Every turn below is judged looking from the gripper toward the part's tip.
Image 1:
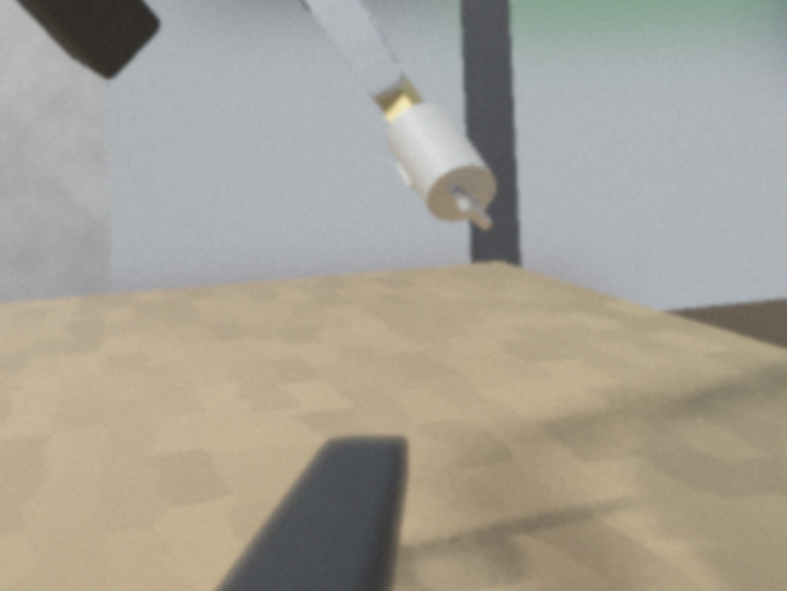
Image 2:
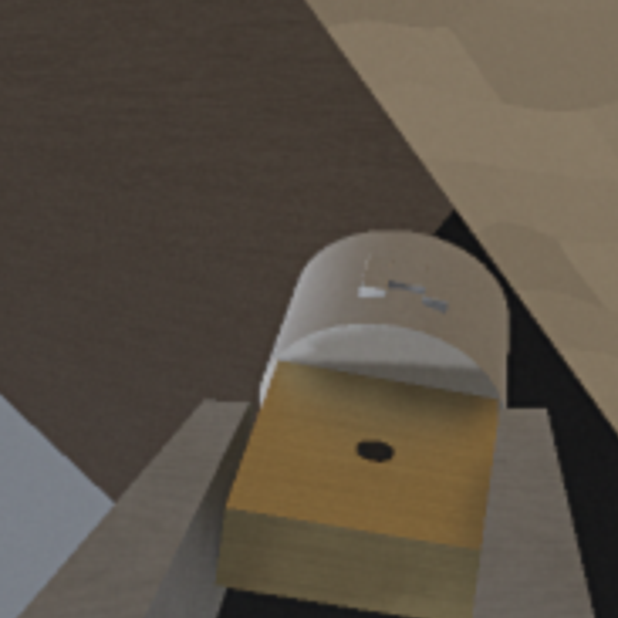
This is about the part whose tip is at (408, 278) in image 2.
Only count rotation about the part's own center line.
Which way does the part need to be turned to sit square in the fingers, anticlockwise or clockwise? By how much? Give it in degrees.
anticlockwise, 11°

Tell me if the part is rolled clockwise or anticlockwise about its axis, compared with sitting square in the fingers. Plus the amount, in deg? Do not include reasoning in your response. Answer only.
clockwise, 11°
